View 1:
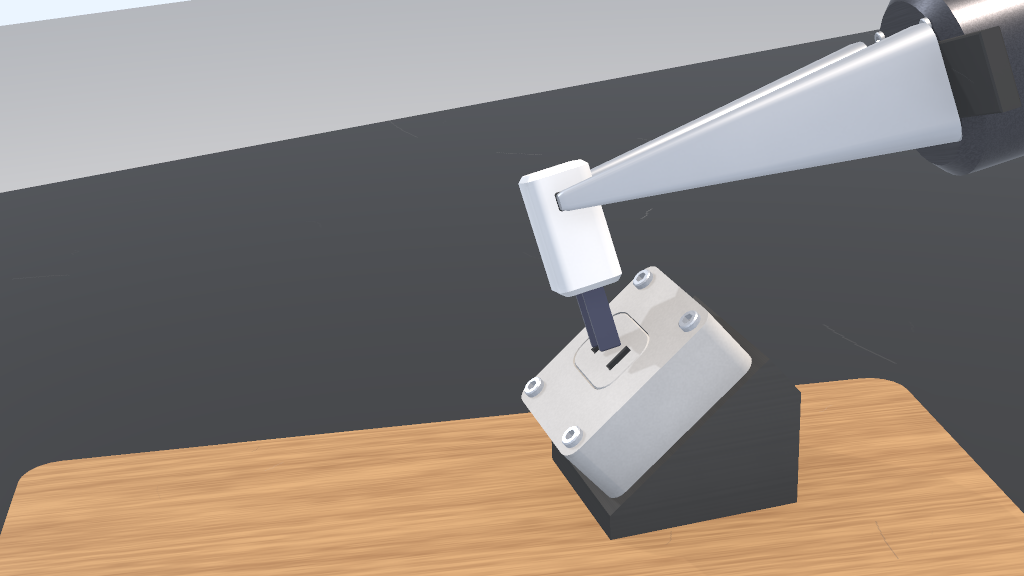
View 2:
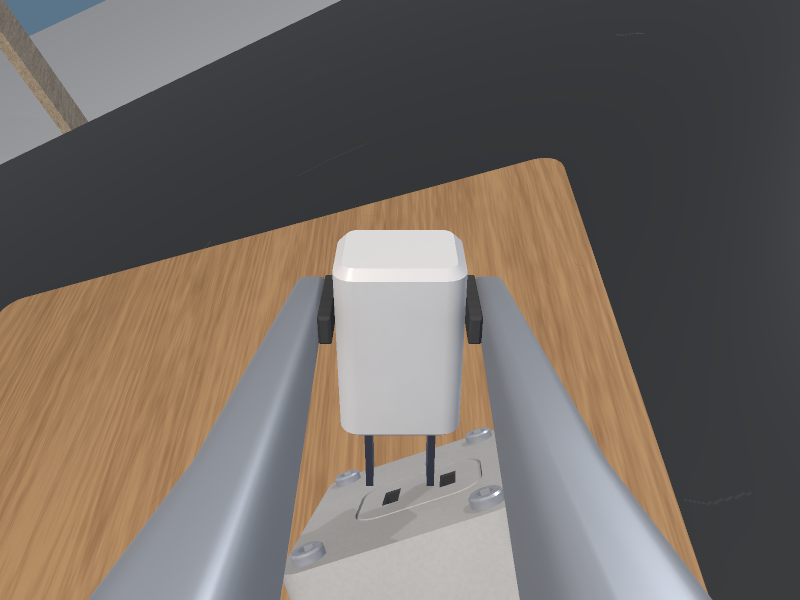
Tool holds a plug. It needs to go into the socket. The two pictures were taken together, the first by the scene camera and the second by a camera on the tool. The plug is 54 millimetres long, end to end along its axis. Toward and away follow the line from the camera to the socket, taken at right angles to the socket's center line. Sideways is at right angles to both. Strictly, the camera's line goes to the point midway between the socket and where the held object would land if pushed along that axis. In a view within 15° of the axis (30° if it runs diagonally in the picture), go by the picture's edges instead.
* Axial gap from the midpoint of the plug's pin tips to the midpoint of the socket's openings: 3.6 mm

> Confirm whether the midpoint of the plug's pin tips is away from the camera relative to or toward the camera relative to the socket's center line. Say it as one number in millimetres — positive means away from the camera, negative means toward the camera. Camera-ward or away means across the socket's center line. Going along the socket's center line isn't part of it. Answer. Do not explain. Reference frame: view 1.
-3.2

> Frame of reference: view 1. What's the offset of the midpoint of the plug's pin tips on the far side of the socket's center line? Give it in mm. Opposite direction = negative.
-3.2
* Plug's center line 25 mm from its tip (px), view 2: [399, 382]

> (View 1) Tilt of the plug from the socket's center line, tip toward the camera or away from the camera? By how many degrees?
21 degrees toward

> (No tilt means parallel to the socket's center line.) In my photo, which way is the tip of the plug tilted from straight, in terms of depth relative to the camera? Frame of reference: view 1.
Toward the camera
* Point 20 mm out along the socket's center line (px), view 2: [388, 399]
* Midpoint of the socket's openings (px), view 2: [419, 487]
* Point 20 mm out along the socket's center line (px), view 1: [567, 307]
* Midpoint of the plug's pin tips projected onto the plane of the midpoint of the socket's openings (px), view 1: [614, 354]
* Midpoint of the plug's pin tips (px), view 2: [399, 476]
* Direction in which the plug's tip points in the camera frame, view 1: [0.30, 0.95, 0.09]
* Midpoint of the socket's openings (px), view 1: [610, 349]

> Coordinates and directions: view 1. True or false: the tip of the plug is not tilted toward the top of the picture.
True

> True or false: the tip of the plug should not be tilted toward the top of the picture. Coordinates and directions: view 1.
False
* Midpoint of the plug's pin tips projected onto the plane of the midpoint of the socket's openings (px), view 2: [405, 492]
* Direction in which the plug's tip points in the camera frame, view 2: [0.00, 0.87, 0.50]
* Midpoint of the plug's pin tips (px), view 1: [606, 346]
